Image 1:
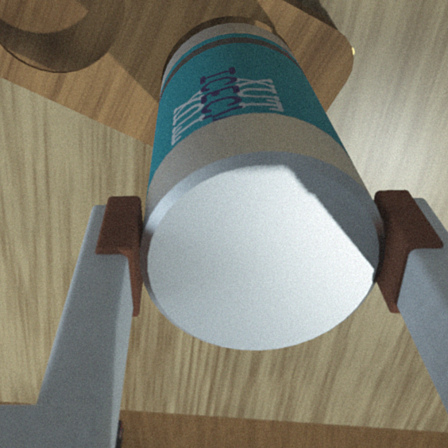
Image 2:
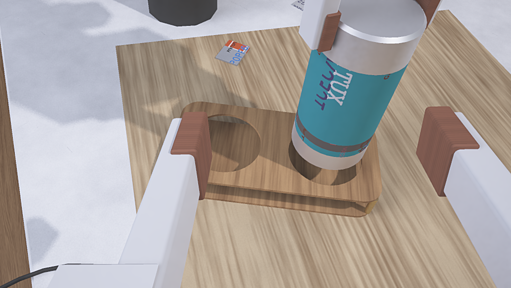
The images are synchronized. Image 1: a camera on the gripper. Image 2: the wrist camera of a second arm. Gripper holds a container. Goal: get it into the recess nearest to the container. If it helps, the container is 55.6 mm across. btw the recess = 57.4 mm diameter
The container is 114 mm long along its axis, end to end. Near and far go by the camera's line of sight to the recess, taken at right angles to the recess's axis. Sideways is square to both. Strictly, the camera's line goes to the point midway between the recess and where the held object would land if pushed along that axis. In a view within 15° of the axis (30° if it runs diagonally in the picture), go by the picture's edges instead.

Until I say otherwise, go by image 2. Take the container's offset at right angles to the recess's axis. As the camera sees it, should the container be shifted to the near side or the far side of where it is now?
the near side
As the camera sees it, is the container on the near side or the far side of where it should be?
the far side
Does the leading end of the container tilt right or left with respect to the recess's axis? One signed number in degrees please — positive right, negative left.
0
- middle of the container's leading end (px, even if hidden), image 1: (231, 95)
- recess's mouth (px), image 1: (229, 88)
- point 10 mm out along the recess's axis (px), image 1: (230, 96)
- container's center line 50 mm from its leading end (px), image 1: (240, 148)
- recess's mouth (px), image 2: (325, 154)
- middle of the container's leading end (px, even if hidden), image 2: (327, 140)
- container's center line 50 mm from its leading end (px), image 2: (345, 93)
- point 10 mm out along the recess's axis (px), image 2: (327, 146)
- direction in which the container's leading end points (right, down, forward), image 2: [-0.09, 0.62, 0.78]
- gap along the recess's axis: 14.2 mm
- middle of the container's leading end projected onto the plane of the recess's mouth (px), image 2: (323, 152)
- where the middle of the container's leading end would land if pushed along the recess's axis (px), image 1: (229, 83)
